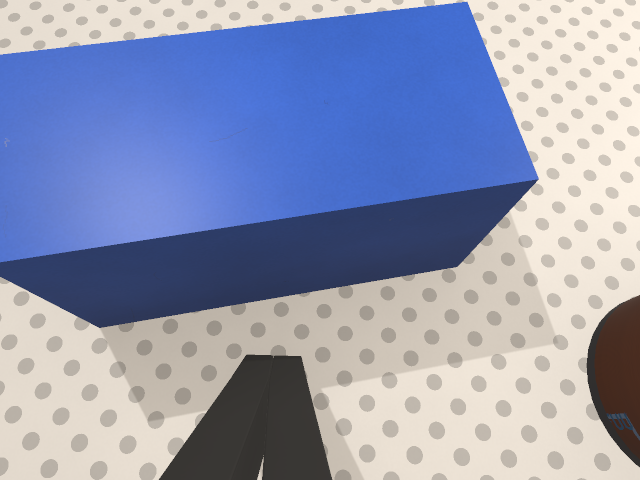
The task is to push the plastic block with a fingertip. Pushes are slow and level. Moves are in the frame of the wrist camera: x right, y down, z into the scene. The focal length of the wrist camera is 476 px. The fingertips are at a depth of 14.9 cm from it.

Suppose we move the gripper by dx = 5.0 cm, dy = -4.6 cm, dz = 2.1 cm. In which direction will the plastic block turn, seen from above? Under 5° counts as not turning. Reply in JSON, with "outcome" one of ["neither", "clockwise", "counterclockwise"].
{"outcome": "counterclockwise"}

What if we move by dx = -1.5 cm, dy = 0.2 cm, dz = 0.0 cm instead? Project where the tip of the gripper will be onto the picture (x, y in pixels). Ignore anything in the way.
(224, 392)
